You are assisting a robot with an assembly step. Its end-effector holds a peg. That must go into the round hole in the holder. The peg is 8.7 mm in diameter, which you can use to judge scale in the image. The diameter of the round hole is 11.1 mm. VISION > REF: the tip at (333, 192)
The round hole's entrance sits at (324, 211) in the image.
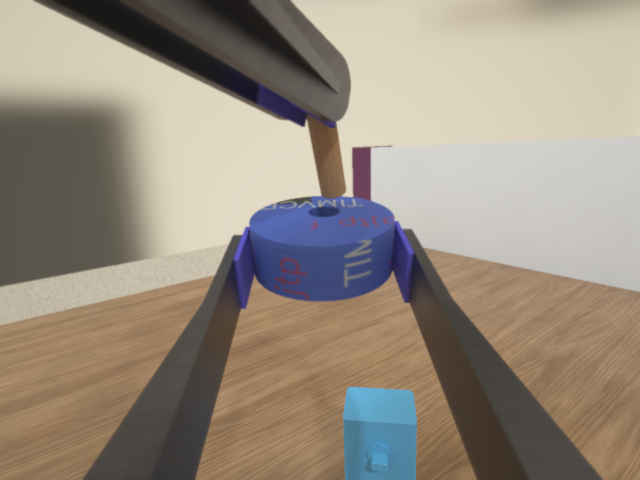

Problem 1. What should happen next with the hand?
Swing the peg's back end 7.6° right and 13.6° to the far side, pivoting on its tip. Move the peg 3.3 mm left and 1.0 mm to the near side. Then slide it straight in.
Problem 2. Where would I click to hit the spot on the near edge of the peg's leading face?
(334, 198)
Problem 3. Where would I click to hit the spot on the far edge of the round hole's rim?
(324, 206)
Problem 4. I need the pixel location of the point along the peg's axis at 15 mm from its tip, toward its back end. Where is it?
(326, 151)
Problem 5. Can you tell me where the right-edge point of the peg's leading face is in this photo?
(345, 191)
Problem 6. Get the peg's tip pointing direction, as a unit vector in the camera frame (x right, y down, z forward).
[0.17, 0.79, 0.59]
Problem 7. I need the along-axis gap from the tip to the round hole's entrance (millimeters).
6.4
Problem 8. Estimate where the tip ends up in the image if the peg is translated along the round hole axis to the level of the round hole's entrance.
(334, 210)
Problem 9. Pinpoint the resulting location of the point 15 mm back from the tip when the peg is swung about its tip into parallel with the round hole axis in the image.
(332, 148)
